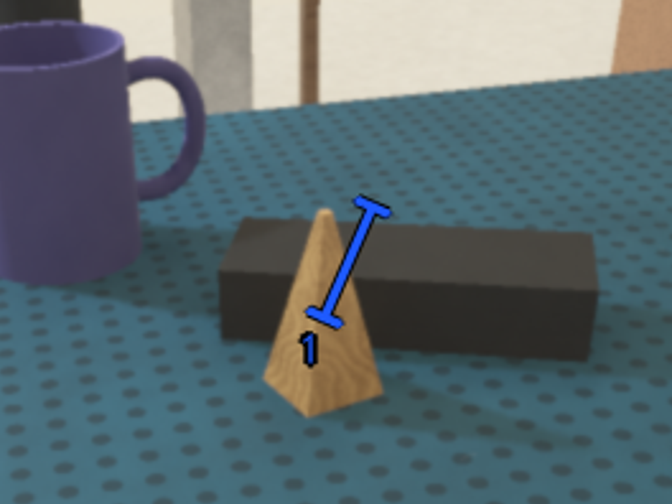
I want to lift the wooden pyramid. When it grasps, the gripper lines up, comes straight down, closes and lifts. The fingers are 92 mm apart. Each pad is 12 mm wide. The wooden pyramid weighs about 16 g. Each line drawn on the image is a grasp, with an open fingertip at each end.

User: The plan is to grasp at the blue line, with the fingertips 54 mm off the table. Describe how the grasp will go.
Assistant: It slips out as the fingers close.
